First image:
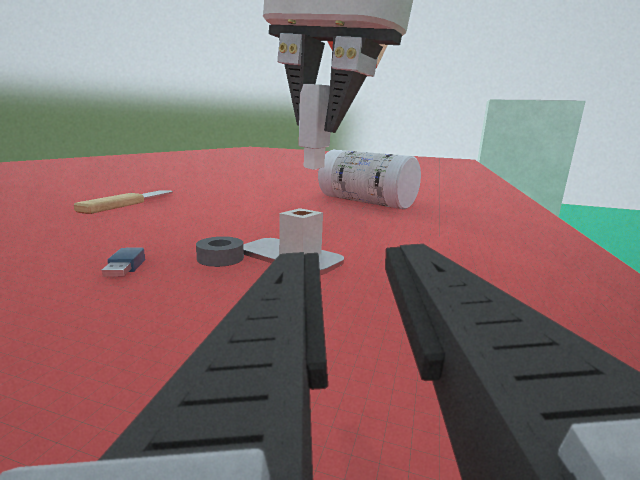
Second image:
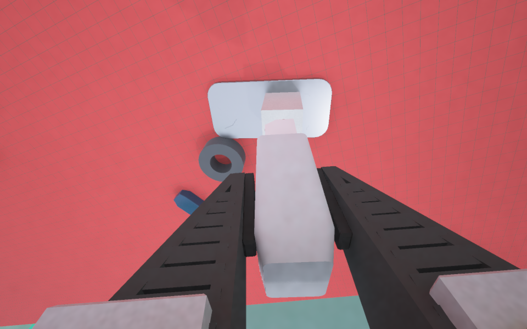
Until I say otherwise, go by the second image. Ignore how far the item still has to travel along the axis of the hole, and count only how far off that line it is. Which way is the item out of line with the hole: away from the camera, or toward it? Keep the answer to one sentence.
It is out of line toward the camera.

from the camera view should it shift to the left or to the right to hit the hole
to the right

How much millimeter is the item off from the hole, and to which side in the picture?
1.2 mm to the left

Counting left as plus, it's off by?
1.2 mm

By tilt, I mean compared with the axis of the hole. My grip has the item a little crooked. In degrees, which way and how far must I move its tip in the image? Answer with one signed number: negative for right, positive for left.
-5°

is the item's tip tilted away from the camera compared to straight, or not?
no

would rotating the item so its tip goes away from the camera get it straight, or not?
yes

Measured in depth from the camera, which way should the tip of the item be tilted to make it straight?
Away from the camera
